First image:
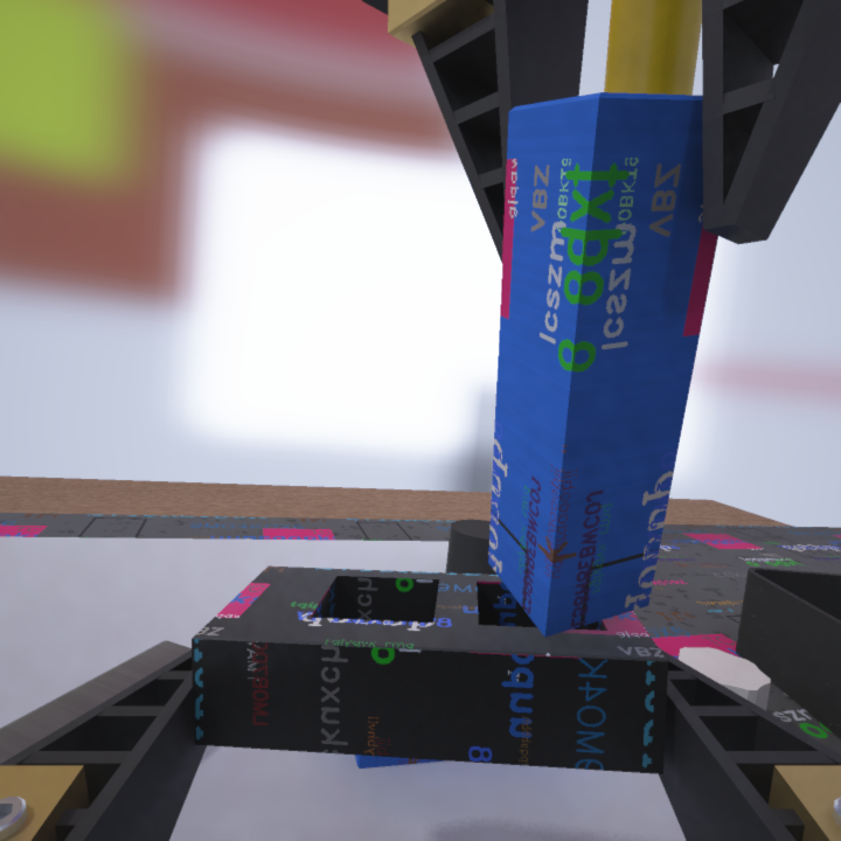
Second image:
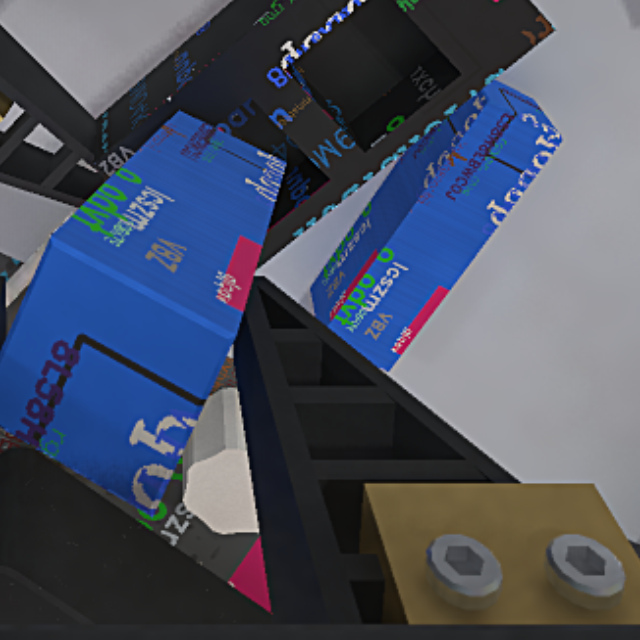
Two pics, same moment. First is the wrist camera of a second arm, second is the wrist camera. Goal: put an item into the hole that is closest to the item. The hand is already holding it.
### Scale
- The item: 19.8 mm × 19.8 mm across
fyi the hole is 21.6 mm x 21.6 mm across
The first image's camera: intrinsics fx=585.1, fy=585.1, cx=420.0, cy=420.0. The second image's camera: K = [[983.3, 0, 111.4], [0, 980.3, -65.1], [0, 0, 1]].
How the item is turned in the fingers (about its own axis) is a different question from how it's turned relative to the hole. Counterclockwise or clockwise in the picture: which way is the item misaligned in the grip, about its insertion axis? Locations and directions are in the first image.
clockwise
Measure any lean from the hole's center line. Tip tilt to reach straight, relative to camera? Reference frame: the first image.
19.6° toward the camera.
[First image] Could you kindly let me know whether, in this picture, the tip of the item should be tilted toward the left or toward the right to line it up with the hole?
The tip should be tilted toward the right.
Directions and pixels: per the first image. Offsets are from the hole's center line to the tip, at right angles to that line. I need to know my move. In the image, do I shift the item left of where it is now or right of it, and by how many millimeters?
Left of it, 5.0 mm
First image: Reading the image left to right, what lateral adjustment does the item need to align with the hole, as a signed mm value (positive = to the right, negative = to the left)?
-5.0 mm
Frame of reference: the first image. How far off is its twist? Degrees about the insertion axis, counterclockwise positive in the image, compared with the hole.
+24.8
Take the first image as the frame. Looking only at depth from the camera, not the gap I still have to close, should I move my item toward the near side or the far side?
Toward the far side.
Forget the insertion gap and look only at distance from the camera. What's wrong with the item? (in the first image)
Too close to the camera.
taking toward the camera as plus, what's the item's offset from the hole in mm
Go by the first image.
+4.8 mm
